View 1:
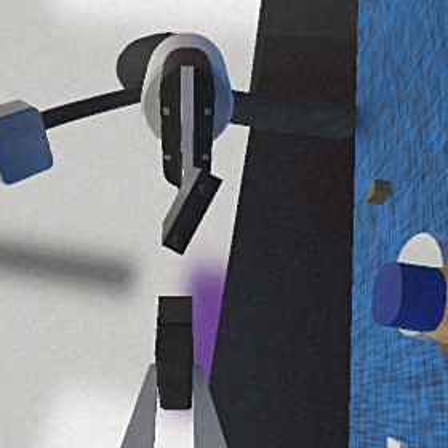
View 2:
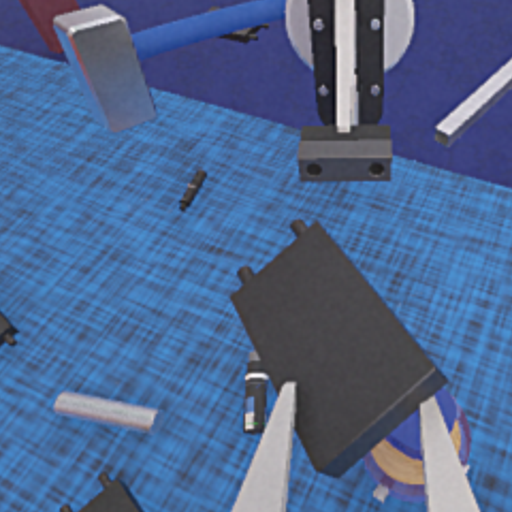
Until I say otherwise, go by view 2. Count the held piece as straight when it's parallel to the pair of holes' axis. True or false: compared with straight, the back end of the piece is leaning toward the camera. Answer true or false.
true
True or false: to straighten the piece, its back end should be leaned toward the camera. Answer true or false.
false
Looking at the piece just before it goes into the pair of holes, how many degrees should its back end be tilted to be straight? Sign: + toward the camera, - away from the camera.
-8.9°
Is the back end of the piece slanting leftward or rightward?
It slants rightward.
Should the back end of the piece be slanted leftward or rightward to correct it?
It should be slanted leftward.
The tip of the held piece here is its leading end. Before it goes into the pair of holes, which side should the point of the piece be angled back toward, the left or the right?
It should be angled back toward the right.
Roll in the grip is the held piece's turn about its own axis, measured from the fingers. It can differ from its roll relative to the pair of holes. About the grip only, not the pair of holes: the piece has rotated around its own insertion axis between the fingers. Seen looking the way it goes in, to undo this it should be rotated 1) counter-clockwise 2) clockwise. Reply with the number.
2
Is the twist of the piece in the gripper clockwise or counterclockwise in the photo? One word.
counterclockwise
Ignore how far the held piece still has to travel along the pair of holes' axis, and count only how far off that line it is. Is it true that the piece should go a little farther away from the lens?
No
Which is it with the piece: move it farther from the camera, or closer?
Move it closer to the camera, 10.6 mm.
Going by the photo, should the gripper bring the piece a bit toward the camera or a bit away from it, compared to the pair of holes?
A bit toward the camera, 10.6 mm.
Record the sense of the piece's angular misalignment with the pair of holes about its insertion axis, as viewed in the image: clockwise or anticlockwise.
anticlockwise
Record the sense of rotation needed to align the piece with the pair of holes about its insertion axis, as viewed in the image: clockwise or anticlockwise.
clockwise
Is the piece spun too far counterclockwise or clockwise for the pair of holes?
Counterclockwise
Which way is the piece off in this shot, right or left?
It's off to the left.
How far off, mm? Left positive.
22.6 mm
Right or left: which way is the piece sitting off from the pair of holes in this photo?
left
